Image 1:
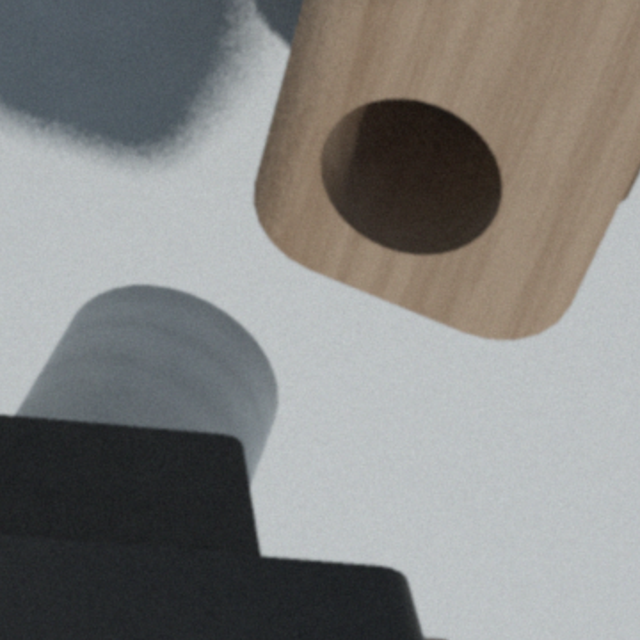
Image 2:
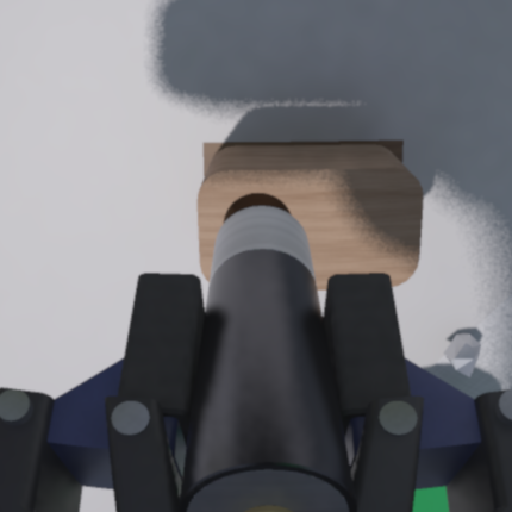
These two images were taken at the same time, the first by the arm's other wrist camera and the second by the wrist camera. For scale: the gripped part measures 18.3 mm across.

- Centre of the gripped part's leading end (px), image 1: (169, 373)
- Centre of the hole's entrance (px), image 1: (408, 178)
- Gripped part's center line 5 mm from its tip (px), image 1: (150, 413)
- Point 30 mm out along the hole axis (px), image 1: (323, 349)
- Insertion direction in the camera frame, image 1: [0.46, -0.47, 0.75]
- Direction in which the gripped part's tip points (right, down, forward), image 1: [0.38, -0.49, 0.79]
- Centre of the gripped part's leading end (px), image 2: (261, 248)
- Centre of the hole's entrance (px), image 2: (258, 226)
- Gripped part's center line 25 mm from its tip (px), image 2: (263, 318)
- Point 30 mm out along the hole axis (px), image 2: (256, 271)
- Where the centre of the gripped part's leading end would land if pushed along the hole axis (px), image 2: (262, 190)
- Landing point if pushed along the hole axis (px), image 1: (320, 135)
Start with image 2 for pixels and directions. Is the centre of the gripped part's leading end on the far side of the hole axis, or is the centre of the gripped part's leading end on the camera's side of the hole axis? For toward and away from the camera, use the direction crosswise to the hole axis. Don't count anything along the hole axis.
Camera's side
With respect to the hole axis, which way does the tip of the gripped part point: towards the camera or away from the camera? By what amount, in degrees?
5 deg towards
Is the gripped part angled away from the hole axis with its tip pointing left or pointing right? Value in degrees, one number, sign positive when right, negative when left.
-1
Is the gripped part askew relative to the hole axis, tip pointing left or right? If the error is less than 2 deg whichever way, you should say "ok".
ok
